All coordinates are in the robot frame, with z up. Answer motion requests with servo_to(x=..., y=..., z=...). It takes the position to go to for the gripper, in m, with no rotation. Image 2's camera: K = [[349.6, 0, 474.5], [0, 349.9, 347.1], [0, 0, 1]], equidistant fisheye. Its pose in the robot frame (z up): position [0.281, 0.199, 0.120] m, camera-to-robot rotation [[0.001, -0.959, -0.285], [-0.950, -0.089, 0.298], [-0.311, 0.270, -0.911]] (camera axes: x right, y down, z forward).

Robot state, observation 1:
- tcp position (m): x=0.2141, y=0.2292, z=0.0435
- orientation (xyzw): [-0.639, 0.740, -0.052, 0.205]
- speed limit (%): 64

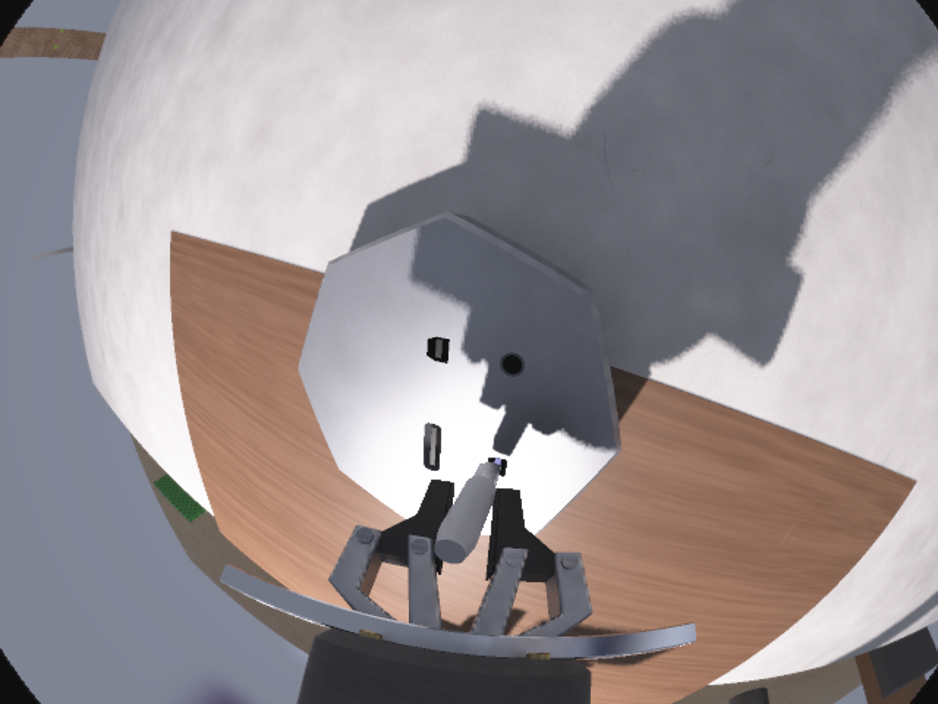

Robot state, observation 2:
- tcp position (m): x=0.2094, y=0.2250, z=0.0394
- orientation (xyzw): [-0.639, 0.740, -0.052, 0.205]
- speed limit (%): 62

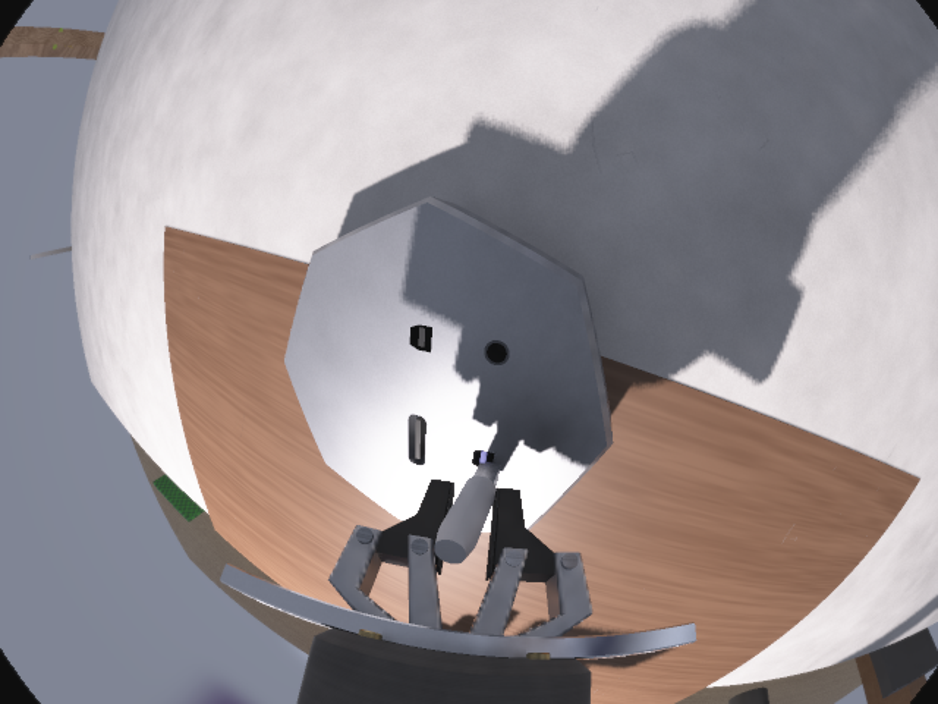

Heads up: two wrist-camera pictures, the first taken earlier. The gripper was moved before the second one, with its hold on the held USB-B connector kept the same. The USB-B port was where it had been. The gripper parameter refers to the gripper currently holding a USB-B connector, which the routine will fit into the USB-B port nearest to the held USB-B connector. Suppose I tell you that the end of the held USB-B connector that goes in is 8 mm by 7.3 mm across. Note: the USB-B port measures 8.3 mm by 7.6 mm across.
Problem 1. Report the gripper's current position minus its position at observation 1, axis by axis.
x=-0.0047, y=-0.0042, z=-0.0041
